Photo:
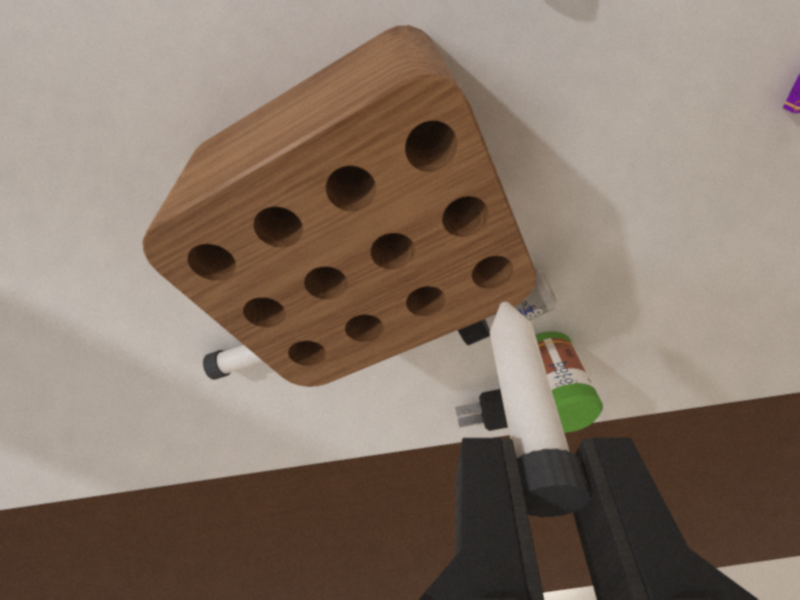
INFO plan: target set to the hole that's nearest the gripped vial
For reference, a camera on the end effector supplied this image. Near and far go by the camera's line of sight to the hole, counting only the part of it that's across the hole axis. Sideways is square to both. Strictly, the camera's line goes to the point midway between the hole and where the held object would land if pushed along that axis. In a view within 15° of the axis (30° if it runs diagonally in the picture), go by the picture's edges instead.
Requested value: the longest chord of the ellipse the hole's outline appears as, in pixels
43 px
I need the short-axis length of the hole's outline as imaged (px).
31 px
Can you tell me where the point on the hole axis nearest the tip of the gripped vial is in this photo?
x=509, y=315
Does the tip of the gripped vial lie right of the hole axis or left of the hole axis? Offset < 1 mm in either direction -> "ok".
ok
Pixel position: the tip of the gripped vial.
x=504, y=305
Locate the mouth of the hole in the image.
x=492, y=272
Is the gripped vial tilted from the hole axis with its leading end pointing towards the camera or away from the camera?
away
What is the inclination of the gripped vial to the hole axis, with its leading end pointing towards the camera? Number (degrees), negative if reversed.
-2
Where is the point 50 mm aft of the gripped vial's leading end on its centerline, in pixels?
x=546, y=476
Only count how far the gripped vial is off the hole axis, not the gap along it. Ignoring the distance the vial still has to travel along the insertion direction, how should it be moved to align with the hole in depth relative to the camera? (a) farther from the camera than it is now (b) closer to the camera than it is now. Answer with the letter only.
a
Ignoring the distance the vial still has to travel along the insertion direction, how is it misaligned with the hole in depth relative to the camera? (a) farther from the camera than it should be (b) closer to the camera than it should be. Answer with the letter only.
b
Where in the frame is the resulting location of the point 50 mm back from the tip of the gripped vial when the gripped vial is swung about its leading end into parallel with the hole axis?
x=570, y=475
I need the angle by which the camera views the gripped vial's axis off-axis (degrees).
44 degrees
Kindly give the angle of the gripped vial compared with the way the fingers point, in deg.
0 degrees
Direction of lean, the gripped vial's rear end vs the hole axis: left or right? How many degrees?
left, 5 degrees
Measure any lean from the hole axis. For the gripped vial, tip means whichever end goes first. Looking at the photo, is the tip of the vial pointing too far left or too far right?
It's pointing too far right.
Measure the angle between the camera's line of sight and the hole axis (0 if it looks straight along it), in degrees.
42 degrees
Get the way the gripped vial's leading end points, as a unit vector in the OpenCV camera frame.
[0.00, -0.67, 0.74]
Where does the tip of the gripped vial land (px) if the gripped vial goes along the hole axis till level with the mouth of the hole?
x=488, y=262
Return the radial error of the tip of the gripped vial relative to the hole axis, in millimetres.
4.6 mm
